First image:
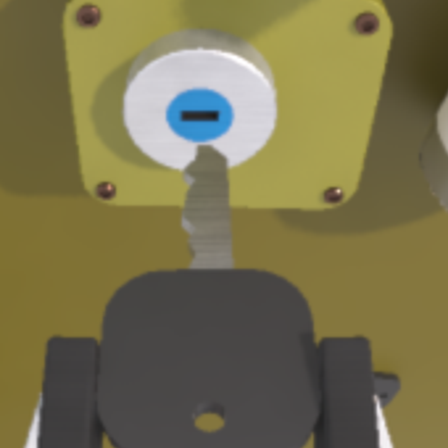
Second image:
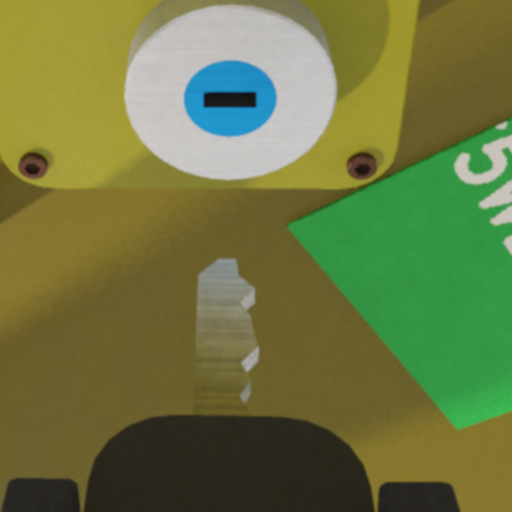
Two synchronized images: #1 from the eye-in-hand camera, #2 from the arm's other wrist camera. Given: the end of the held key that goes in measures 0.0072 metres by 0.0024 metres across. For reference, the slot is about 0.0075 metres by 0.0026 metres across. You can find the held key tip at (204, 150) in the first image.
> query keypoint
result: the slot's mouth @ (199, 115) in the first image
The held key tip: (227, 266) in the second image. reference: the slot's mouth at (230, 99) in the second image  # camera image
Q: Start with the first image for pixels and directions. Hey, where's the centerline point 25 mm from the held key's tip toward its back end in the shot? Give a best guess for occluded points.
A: (206, 275)
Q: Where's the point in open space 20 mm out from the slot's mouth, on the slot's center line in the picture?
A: (198, 185)
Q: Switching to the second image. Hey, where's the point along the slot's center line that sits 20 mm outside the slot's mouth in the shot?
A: (234, 190)
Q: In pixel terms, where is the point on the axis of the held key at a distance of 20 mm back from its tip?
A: (227, 388)
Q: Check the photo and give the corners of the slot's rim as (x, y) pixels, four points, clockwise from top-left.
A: (203, 92), (256, 91), (256, 107), (203, 107)
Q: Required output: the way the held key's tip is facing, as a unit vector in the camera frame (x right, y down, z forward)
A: [0.07, -0.53, 0.85]
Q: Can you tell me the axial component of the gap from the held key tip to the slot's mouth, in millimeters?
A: 22.8
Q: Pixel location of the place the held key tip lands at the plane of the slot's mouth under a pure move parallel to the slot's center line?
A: (223, 156)
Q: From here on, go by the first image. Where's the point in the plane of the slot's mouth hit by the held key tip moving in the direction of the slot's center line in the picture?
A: (204, 72)
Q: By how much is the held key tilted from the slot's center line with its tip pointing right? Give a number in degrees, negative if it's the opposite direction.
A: -1
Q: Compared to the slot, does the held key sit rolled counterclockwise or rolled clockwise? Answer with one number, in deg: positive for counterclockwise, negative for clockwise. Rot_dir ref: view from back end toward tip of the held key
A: 1
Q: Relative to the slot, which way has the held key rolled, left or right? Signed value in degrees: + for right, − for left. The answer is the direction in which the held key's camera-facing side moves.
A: -1
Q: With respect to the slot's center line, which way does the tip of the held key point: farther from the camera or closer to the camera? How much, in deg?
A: 4° closer
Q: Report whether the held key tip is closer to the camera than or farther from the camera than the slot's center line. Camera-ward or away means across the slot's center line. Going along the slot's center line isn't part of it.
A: closer
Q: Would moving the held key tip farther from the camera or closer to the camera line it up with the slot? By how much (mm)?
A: 10.2 mm farther
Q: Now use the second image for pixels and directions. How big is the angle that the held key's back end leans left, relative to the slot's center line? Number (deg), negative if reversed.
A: 1
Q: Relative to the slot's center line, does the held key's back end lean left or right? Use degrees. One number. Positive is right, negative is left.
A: -1
